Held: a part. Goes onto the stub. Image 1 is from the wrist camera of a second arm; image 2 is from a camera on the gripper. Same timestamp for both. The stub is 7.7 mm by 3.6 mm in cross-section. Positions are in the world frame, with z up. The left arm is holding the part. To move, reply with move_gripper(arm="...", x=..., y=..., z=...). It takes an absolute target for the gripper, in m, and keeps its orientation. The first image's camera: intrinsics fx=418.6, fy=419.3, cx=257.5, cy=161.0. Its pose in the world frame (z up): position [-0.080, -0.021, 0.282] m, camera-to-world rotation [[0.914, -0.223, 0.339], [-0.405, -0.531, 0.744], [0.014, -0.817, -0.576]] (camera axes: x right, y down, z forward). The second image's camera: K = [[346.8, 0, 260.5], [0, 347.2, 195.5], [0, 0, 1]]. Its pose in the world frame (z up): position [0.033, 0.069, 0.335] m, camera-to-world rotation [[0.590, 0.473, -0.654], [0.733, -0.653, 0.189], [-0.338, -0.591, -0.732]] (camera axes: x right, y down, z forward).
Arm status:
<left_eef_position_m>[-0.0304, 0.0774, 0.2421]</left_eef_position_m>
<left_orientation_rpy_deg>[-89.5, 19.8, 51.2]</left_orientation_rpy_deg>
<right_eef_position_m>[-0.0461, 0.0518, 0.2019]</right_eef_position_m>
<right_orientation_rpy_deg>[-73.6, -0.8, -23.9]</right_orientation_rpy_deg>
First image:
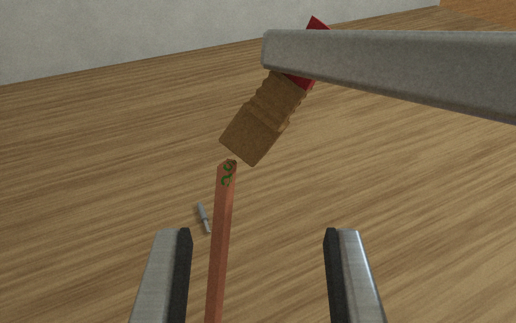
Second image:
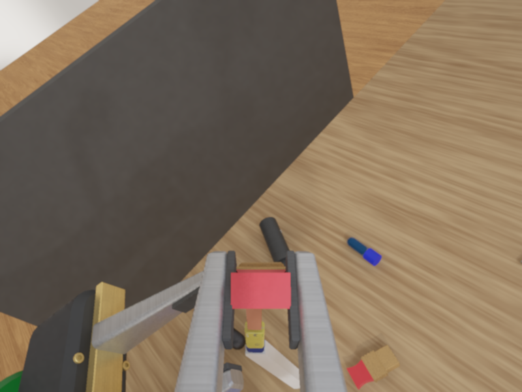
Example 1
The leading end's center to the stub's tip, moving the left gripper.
move_gripper(arm="left", x=-0.0359, y=0.0756, z=0.2398)
